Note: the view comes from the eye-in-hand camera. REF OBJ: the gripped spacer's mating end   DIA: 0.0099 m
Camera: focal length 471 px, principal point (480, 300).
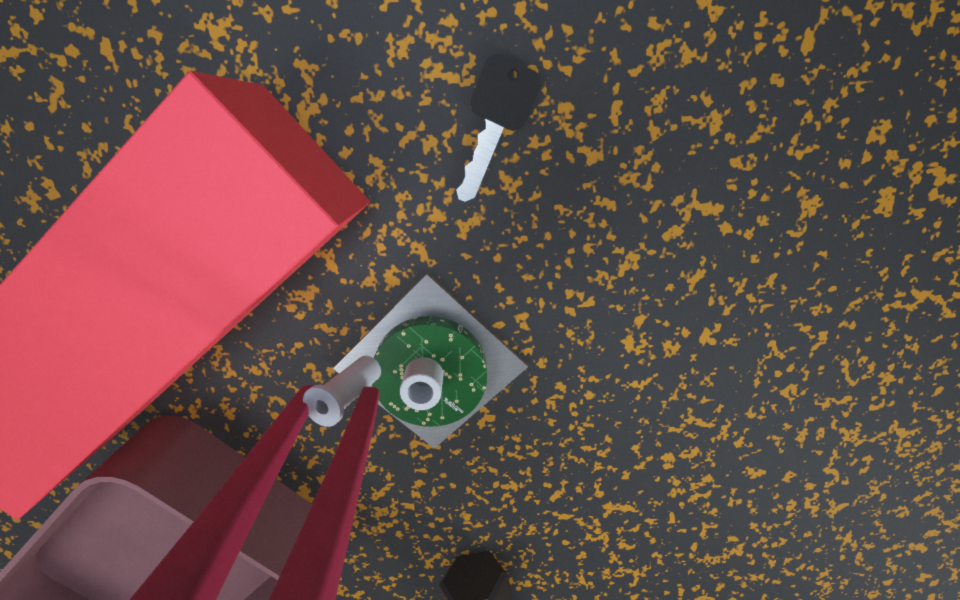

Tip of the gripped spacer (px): (368, 368)
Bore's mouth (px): (420, 392)
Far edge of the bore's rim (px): (416, 403)
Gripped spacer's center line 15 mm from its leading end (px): (343, 388)
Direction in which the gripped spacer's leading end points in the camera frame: [0.33, -0.32, 0.89]
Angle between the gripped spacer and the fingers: 20°
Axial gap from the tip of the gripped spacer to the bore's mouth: 16.4 mm
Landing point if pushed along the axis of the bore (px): (377, 347)
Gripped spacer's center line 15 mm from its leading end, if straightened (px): (359, 390)
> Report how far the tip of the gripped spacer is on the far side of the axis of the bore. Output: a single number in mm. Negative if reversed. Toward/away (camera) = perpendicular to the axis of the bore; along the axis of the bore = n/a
-14.2
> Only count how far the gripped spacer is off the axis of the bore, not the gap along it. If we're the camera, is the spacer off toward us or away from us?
toward us
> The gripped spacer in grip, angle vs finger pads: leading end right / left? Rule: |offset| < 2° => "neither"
Right
